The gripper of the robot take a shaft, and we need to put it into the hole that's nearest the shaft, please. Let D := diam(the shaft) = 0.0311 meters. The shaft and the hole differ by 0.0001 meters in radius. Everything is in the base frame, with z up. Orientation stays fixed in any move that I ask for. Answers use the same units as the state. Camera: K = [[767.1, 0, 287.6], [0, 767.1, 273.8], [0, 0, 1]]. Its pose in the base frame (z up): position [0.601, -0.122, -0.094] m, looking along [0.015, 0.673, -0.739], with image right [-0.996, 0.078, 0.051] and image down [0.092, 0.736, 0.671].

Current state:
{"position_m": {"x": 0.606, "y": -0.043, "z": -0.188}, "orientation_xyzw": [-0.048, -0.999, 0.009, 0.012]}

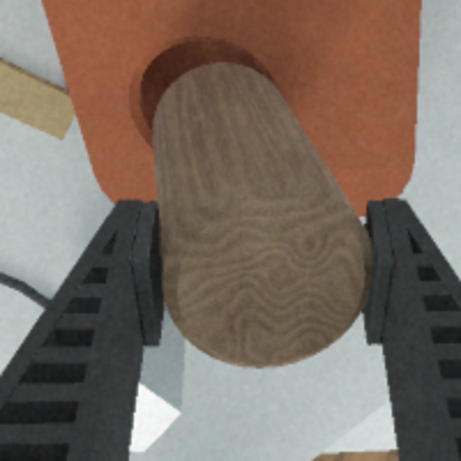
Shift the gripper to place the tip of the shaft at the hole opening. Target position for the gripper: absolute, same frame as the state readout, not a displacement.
{"x": 0.610, "y": -0.045, "z": -0.194}
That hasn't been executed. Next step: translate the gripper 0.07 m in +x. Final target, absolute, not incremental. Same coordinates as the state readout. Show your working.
Now at {"x": 0.606, "y": -0.043, "z": -0.188}
Move by {"x": 0.070, "y": 0.000, "z": 0.000}
x: 0.606 + 0.070 = 0.676
y: -0.043 + 0.000 = -0.043
z: -0.188 + 0.000 = -0.188
Answer: {"x": 0.676, "y": -0.043, "z": -0.188}
